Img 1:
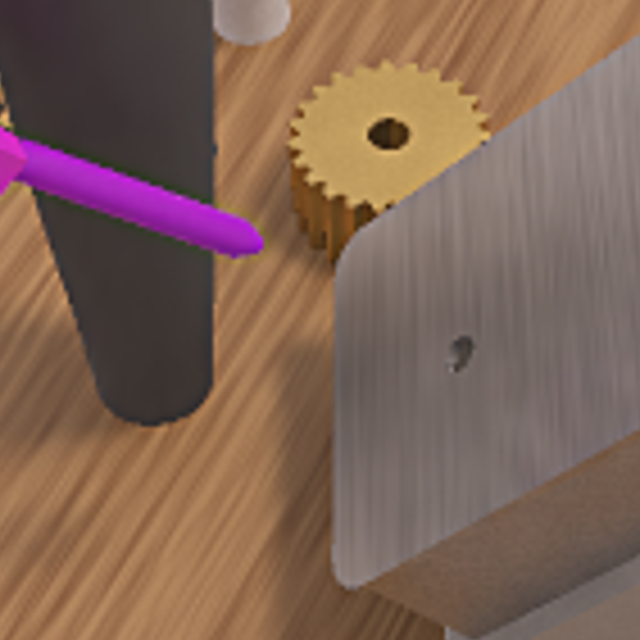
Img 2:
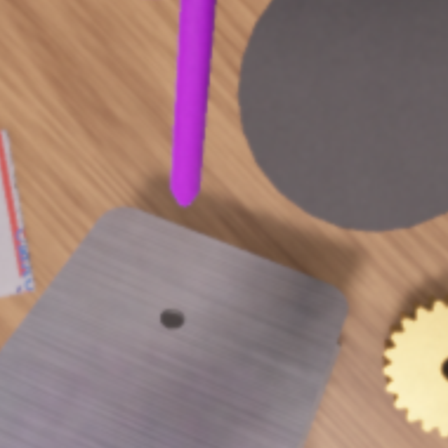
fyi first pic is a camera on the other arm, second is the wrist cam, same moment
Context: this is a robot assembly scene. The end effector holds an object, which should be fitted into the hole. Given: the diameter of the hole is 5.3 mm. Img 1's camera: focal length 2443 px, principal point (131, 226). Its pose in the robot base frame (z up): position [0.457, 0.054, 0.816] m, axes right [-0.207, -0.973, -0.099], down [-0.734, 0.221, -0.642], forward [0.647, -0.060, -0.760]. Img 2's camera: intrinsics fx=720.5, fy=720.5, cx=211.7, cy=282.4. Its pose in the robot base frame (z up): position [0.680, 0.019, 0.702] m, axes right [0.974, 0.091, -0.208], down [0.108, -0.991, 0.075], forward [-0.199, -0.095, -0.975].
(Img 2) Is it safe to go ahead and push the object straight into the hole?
Not yet. Swing the object's tail end 8.8 degrees nearer to the camera, pivoting on its tip. Move the object 1 mm nearer to the camera. Then guide it straight in.
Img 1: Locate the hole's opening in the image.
(459, 354)
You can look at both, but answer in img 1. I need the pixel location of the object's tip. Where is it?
(259, 246)
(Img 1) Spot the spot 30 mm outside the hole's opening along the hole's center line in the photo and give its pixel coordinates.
(286, 256)
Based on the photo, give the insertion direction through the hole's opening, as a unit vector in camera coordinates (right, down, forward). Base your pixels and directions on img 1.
[0.78, 0.43, 0.45]
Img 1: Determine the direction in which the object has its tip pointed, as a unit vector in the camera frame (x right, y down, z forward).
[0.86, 0.30, 0.41]
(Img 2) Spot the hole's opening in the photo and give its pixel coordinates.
(172, 318)
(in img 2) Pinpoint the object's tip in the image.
(184, 202)
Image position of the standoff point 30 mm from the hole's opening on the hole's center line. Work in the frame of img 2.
(182, 220)
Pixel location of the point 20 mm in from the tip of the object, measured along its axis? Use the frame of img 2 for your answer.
(191, 96)
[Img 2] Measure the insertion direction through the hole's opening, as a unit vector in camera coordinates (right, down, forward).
[-0.10, 0.61, 0.78]
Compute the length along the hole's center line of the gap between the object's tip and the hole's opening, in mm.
34
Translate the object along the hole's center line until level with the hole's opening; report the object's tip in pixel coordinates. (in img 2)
(172, 316)
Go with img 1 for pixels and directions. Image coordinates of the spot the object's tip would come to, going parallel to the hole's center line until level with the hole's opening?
(456, 357)
